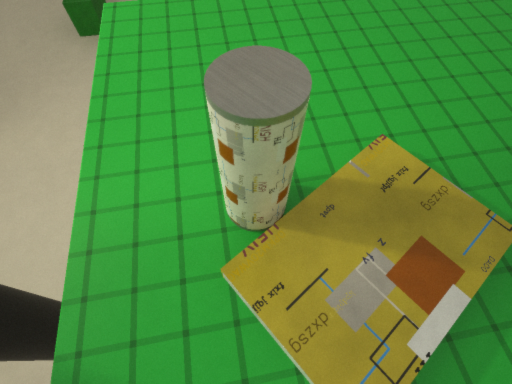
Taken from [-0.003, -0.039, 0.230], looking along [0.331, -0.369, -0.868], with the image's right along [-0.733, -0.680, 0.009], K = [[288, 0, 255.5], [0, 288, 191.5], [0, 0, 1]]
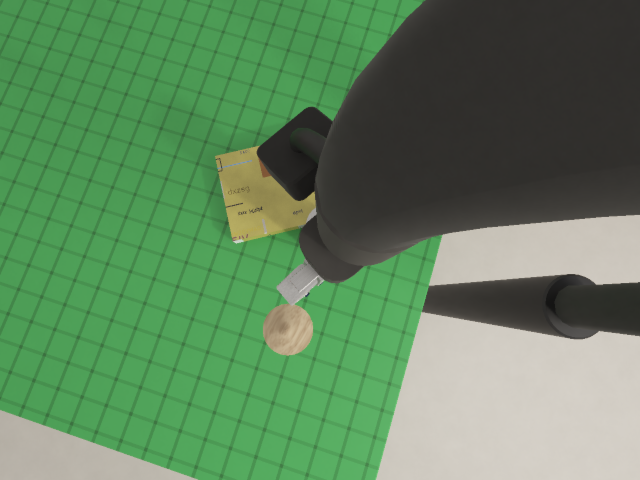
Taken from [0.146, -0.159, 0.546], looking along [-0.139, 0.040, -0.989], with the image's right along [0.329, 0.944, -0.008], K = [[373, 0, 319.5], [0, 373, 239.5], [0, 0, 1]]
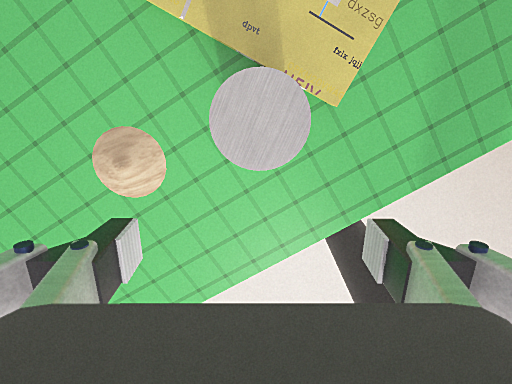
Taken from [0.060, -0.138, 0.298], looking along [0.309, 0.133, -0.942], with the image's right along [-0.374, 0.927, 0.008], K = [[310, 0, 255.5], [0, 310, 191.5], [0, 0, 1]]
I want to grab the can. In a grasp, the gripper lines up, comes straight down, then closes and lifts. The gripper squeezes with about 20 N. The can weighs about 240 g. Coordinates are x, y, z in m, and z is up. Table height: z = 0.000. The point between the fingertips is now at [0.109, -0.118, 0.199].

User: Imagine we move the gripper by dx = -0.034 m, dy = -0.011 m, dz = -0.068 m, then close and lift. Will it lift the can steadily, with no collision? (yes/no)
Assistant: yes
